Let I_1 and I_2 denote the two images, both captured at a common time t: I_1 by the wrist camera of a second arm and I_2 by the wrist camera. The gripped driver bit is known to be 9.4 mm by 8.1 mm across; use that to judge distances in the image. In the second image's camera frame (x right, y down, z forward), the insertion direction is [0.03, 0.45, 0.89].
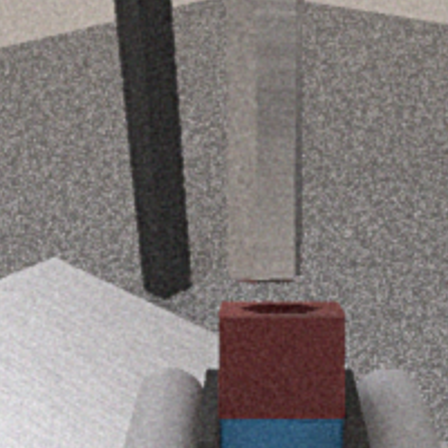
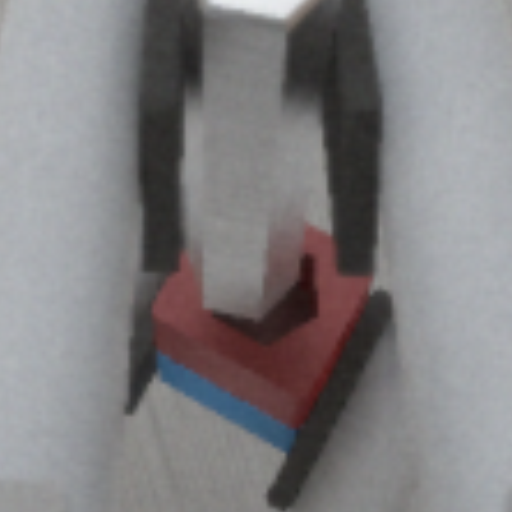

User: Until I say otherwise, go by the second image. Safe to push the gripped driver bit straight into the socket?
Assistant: Not yet. Roll the gripped driver bit 17° clockwise, as seen from its back end. Move the gripped driver bit 2.0 mm right. Then push it straight in.
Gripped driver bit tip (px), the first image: [265, 280]
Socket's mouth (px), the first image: [280, 308]
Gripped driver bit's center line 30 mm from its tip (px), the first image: [265, 22]
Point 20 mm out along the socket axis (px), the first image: [281, 142]
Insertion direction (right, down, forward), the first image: [0.00, 0.98, 0.19]
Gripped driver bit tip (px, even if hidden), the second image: [242, 269]
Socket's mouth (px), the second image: [264, 287]
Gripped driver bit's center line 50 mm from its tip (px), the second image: [256, 37]
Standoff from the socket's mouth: 3.6 mm
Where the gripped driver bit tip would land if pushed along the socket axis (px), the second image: [241, 281]
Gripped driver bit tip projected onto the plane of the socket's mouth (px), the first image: [265, 309]
